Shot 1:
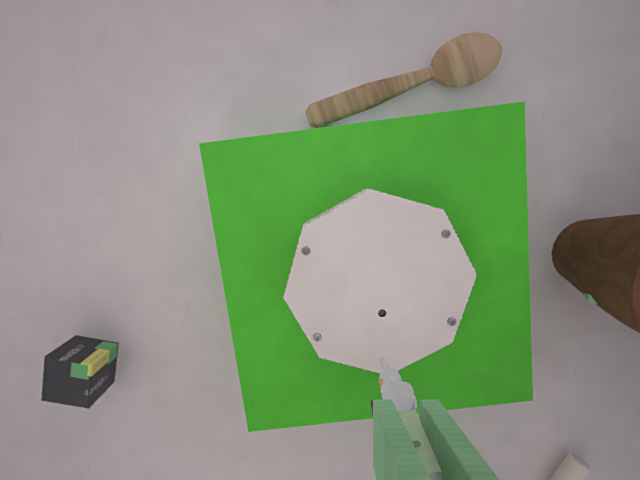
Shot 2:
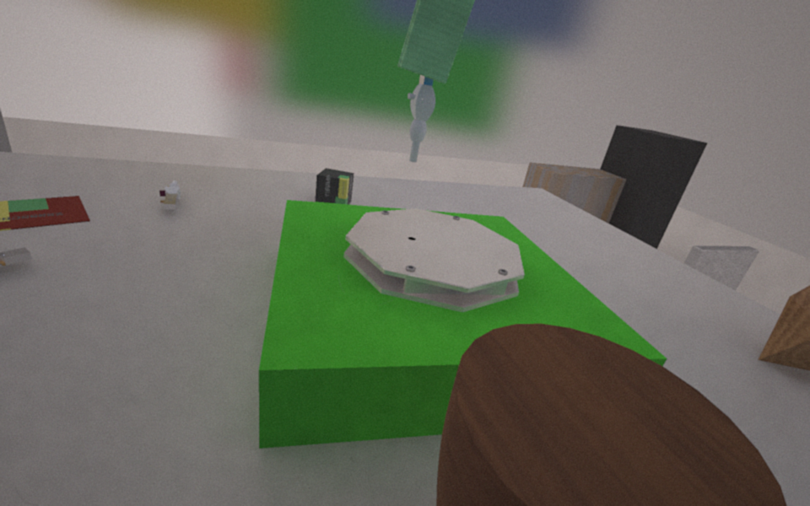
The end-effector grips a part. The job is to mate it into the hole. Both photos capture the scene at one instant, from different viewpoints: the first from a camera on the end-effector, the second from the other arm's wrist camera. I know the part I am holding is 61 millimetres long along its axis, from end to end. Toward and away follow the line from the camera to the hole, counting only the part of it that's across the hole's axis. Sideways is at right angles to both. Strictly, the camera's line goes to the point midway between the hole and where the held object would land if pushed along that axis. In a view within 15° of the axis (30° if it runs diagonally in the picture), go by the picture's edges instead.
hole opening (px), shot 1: (382, 313)
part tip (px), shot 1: (383, 360)
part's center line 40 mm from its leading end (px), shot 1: (406, 425)
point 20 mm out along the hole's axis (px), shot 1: (389, 329)
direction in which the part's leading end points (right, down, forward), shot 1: [0.00, -0.17, 0.99]
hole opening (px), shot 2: (411, 238)
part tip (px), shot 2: (412, 161)
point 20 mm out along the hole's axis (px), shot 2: (418, 203)
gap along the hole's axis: 39.4 mm
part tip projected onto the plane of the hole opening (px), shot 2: (401, 232)
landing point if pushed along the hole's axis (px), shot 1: (369, 322)

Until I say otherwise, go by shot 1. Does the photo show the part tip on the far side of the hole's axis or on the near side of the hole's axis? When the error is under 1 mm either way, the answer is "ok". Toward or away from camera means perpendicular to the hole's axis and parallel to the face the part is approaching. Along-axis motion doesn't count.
far side

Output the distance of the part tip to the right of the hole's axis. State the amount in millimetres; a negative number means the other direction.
-8.0

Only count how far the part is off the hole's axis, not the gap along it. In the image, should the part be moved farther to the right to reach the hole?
Yes

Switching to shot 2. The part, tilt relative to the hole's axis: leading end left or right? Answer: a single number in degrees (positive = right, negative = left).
0.0

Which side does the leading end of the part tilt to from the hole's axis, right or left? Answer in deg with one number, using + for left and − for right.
0.0

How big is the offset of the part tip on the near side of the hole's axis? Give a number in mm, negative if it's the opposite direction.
-5.5
